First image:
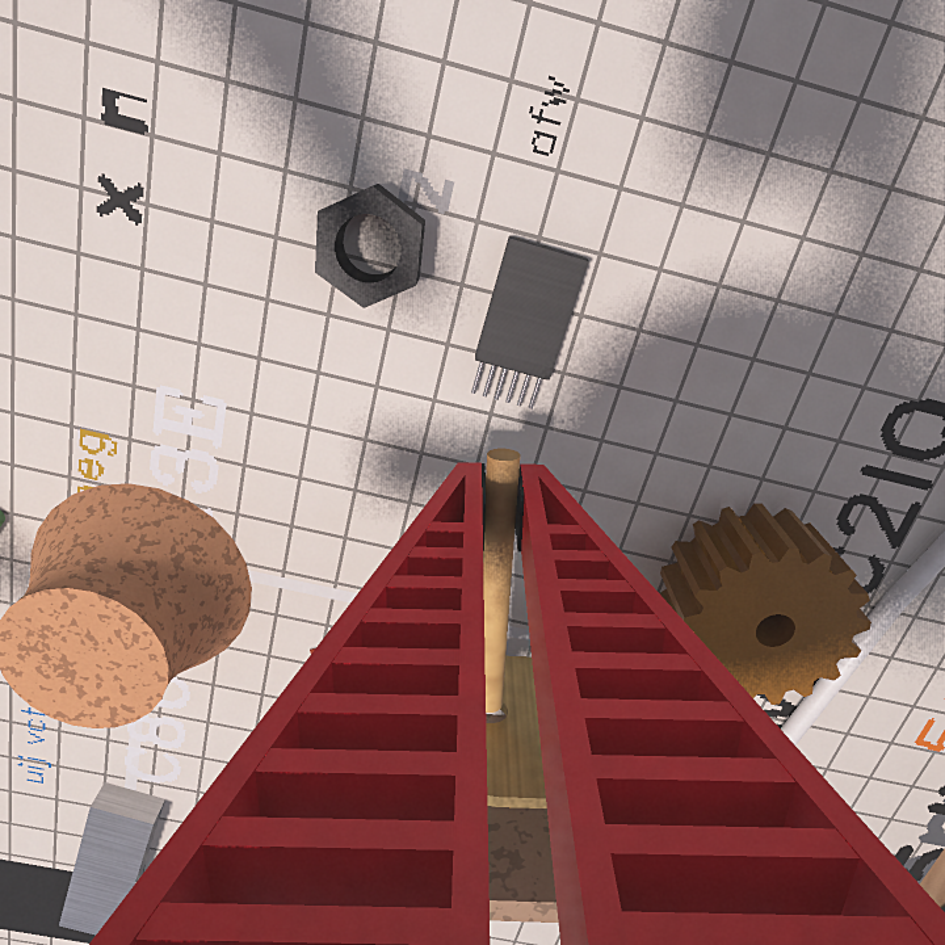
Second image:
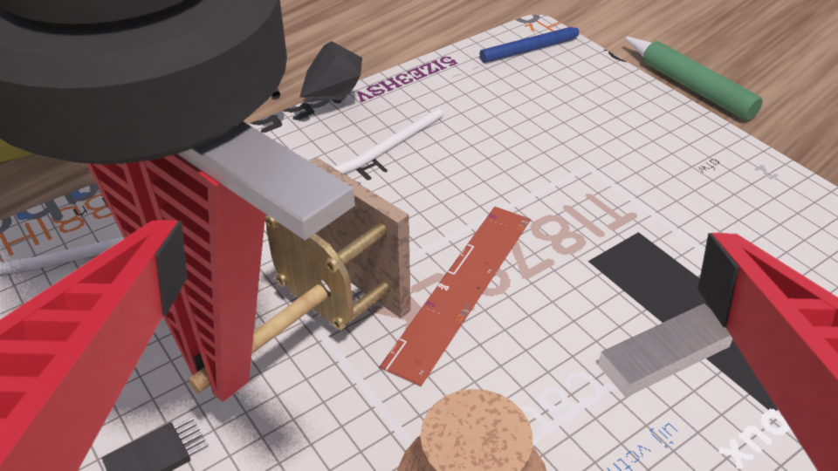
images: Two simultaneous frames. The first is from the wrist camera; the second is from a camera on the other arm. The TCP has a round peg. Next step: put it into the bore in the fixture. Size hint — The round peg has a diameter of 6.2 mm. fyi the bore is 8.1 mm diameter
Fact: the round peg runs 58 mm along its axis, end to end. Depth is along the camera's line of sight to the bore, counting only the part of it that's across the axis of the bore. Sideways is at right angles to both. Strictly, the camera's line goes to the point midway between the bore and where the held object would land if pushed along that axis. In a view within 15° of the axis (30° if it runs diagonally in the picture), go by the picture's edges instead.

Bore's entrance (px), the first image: (489, 710)
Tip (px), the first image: (488, 703)
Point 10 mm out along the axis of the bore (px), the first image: (492, 672)
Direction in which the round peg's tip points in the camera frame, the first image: [-0.04, 0.92, 0.40]
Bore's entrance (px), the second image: (323, 287)
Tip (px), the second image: (321, 291)
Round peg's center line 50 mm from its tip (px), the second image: (213, 371)
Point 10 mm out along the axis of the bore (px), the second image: (303, 302)
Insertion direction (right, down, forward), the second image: [0.68, -0.51, 0.52]
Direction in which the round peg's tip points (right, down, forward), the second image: [0.68, -0.51, 0.52]
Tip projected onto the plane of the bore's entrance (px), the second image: (324, 289)
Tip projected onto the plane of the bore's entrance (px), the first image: (487, 707)
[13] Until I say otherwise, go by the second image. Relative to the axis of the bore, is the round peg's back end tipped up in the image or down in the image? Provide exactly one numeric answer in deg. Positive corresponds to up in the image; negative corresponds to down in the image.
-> 0
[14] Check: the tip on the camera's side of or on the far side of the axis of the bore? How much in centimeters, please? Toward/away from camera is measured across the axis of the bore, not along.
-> 0.0 cm
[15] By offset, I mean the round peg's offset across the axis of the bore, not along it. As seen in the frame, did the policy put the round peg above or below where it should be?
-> Below
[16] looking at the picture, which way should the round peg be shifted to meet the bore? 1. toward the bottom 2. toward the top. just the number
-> 2
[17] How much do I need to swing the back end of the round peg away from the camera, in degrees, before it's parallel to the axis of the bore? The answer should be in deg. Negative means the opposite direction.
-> 0
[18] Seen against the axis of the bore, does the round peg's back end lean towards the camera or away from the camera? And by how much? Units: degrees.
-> 0°
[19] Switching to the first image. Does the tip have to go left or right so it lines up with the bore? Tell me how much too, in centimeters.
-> 0.0 cm
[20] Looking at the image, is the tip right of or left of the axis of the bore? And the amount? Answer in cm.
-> 0.0 cm
